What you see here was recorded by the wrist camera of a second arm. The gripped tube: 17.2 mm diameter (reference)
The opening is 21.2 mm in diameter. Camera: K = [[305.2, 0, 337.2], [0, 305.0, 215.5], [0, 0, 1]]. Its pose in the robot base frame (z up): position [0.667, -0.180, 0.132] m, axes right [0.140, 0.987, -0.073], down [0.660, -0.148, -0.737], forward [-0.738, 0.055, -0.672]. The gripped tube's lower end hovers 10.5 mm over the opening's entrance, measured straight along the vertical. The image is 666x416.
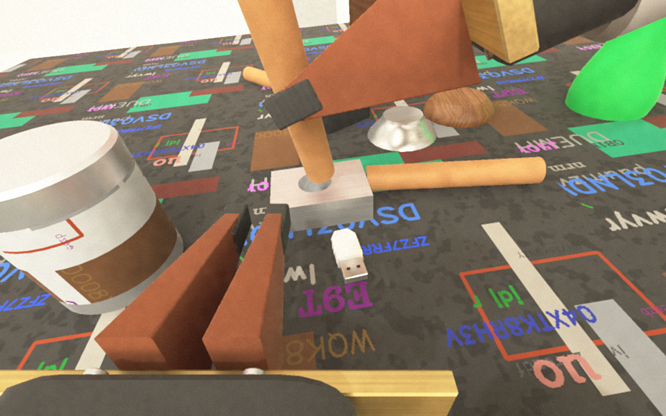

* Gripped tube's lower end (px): (320, 171)
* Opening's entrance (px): (314, 182)
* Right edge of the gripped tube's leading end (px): (334, 168)
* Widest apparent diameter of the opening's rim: 34 px
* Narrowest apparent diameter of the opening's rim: 20 px
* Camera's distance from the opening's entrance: 19.4 cm
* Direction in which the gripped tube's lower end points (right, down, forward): [0.14, 0.47, 0.87]
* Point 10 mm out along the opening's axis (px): (312, 168)
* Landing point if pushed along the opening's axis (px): (322, 185)
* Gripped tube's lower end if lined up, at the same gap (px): (312, 167)

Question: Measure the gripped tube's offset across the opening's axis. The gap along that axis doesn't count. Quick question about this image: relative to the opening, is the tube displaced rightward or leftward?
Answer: It's displaced rightward.

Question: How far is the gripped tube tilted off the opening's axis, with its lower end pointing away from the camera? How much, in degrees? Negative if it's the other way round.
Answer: 18

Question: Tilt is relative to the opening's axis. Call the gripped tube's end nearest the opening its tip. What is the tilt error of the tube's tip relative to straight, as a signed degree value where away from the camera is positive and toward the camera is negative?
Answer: +18°

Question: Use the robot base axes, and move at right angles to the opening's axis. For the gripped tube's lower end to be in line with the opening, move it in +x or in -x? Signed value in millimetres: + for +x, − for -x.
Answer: -4.8

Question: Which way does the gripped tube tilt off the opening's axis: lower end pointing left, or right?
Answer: Right

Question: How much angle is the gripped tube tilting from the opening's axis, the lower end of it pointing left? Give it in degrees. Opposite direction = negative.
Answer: -7

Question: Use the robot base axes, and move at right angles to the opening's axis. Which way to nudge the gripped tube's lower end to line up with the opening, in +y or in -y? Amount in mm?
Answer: -y, 4.3 mm

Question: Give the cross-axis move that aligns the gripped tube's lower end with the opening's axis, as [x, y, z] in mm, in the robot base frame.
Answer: [-4.8, -4.3, 0.0]

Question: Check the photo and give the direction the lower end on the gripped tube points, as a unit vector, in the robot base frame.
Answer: [-0.31, 0.12, -0.94]

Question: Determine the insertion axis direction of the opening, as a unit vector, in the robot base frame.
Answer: [0.00, 0.00, -1.00]

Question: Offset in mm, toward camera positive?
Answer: 4.7 mm

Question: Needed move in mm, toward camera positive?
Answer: -4.7 mm
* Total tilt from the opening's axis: 20°
